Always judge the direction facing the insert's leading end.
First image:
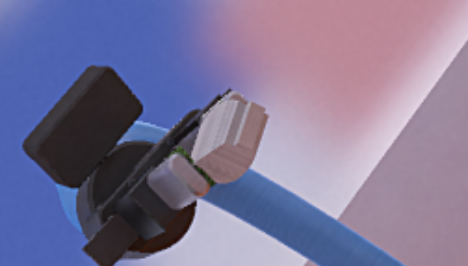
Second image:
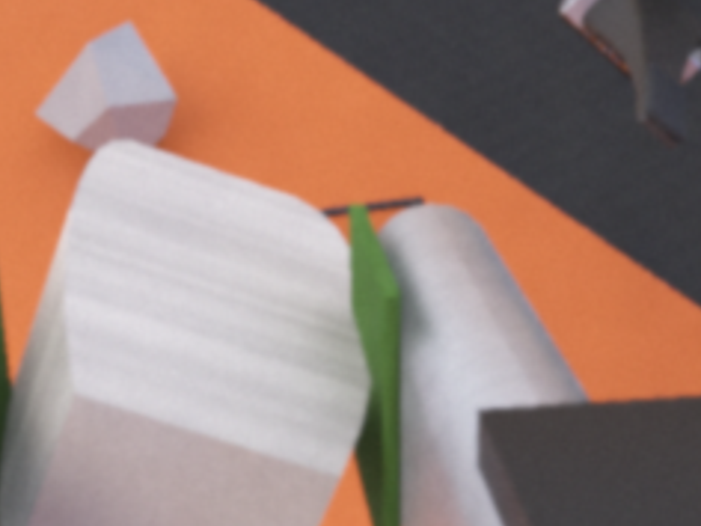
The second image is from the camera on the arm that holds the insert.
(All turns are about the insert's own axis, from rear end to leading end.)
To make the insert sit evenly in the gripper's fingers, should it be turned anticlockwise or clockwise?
clockwise
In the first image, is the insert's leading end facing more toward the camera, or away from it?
toward
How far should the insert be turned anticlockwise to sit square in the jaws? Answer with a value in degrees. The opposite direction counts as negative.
-23
